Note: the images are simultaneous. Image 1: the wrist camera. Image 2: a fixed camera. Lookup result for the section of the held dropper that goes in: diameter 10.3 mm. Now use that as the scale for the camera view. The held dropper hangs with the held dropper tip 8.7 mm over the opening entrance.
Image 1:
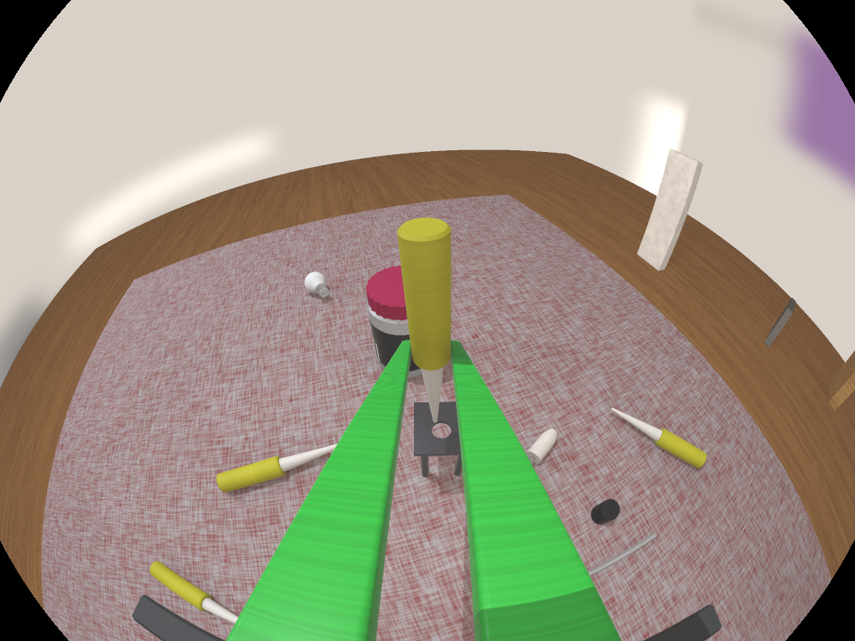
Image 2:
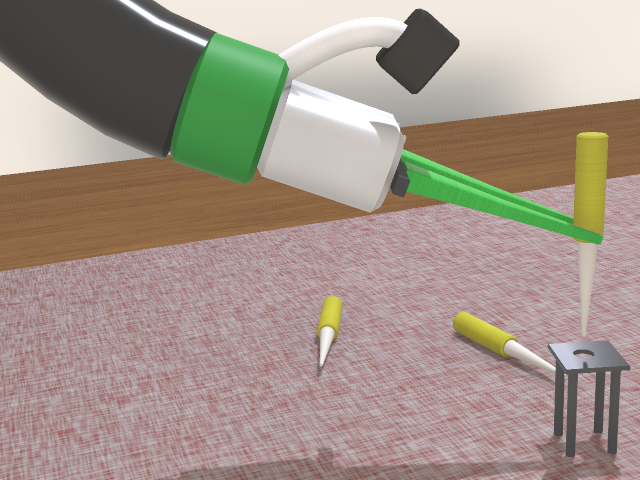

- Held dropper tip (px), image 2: (583, 335)
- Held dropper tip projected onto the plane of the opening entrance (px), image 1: (435, 428)
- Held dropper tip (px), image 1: (435, 421)
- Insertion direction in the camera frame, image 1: [0.01, 0.73, 0.69]
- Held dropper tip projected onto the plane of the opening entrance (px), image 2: (583, 350)
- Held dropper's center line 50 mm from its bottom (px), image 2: (587, 244)
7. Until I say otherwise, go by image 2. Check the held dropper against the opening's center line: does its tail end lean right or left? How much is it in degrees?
0 deg
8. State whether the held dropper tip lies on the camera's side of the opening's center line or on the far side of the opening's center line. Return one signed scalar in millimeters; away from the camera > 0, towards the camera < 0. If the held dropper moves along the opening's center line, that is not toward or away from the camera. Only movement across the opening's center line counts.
3.7
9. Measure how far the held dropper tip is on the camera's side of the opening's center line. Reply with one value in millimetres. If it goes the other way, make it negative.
-3.7
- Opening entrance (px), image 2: (583, 353)
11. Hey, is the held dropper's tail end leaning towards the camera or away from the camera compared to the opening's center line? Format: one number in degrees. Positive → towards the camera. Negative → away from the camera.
-3
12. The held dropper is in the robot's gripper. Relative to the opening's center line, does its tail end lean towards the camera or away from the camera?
Away
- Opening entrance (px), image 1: (441, 429)
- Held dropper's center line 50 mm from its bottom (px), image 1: (431, 361)
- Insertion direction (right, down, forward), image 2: [0.05, 0.95, 0.29]
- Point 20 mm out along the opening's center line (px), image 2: (584, 318)
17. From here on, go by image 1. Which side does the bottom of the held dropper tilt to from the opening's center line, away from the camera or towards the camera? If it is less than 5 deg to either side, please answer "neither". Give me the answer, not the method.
neither
